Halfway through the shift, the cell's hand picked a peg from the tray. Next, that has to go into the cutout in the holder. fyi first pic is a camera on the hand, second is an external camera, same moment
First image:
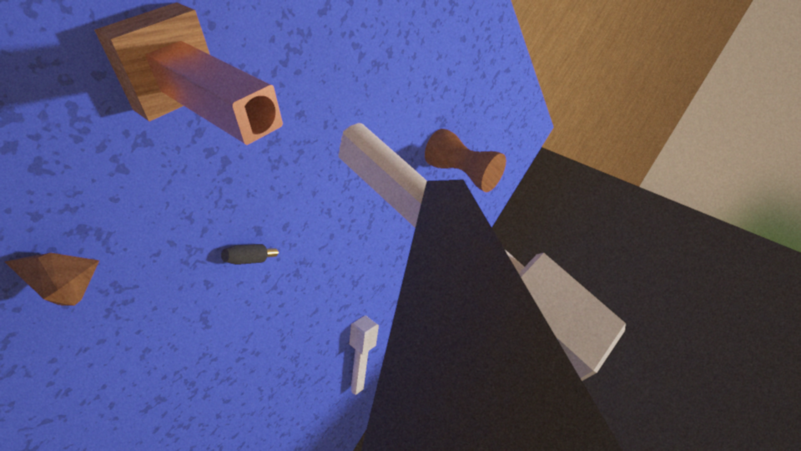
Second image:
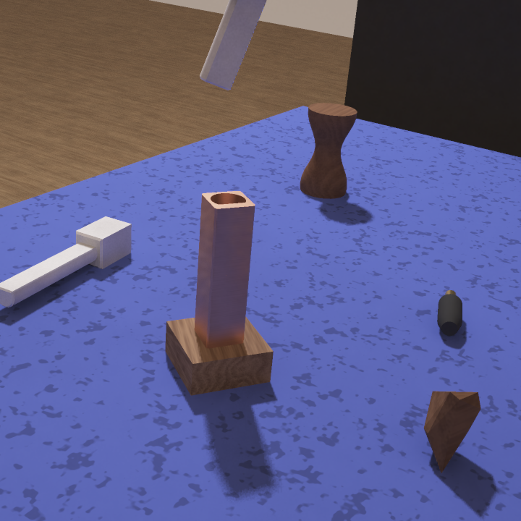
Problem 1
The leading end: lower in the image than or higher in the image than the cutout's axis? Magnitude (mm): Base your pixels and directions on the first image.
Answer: Higher, 6.3 mm

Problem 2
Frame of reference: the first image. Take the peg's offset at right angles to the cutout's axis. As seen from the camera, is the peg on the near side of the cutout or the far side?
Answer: near

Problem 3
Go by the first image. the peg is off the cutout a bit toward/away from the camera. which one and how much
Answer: toward, 4.3 mm

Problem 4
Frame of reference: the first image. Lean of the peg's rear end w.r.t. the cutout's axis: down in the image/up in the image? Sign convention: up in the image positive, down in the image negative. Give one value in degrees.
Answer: -13

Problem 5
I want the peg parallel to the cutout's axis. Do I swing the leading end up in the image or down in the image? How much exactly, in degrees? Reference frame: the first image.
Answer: Down, 13°

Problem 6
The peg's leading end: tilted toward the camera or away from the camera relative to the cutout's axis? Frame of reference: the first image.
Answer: Toward

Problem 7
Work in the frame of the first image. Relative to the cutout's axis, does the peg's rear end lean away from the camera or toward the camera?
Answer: Away

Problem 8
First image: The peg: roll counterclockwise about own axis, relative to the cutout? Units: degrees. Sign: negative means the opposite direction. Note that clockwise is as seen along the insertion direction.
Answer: -2

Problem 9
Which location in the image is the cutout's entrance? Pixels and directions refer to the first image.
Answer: (259,115)

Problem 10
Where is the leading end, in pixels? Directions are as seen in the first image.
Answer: (347,138)

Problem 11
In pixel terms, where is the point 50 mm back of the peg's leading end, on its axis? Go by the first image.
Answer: (483,261)

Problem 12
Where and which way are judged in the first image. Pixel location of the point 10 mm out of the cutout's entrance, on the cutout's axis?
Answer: (277,125)

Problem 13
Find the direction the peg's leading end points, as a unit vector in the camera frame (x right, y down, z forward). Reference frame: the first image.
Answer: [-0.71, -0.66, 0.25]

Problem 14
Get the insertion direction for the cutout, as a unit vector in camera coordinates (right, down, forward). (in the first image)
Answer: [-0.73, -0.44, 0.52]

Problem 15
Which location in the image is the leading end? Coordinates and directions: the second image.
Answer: (214,84)

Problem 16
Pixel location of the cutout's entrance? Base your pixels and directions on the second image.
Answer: (228,199)

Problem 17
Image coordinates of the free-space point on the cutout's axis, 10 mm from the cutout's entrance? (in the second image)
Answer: (230,173)

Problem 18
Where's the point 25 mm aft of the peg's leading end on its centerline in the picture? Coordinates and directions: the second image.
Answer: (242,14)

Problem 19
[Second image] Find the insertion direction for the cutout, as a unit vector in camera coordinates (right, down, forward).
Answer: [-0.08, 0.90, 0.42]

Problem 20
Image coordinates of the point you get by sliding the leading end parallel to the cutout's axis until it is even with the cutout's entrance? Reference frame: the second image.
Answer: (207,199)

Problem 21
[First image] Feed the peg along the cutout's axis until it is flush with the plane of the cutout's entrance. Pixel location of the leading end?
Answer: (258,92)
